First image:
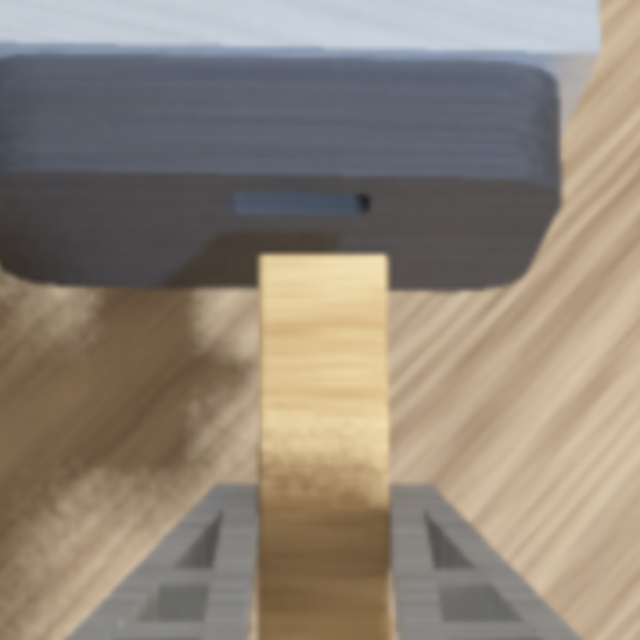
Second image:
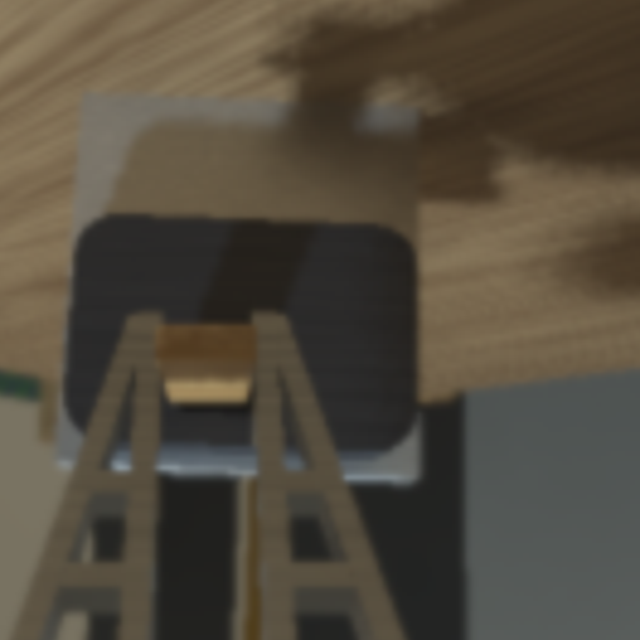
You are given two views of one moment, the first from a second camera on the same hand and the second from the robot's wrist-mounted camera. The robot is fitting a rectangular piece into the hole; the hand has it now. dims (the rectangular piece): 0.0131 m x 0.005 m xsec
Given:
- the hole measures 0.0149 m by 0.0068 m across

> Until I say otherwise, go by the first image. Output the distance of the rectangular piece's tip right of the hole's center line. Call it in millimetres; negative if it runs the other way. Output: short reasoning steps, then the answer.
Tip at (322, 263), hole at (299, 203)
Gap along the axis ≈ 6.5 mm
Pushed straight in, it lands at (322, 204)
Its miss has a component of 23.1 px right
Scale that way ≈ 9.55 px/mm
Offset = 23.1 / 9.55 = 2.4 mm
So: 2.4
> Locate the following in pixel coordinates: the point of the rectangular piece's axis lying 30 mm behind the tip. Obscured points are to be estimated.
(323, 546)
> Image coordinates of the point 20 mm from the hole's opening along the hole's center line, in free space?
(298, 389)
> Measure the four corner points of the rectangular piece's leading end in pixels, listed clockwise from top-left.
(258, 255), (386, 254), (384, 271), (260, 272)
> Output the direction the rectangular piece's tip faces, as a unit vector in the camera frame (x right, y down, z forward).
[0.00, -0.96, 0.29]
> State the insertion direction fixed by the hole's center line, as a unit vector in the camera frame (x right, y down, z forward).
[0.00, -0.97, 0.22]
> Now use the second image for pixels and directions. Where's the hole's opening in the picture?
(221, 393)
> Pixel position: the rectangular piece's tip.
(208, 385)
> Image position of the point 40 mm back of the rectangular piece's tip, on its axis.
(206, 345)
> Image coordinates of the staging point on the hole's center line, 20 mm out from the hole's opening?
(223, 369)
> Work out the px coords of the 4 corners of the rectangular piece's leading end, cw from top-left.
(168, 370), (247, 370), (247, 400), (168, 400)
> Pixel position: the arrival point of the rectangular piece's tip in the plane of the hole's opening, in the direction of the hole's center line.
(207, 392)
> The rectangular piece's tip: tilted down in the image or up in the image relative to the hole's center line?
up
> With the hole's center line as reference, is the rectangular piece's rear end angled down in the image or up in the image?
down
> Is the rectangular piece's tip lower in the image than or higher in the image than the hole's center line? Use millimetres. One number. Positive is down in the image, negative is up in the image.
-0.2
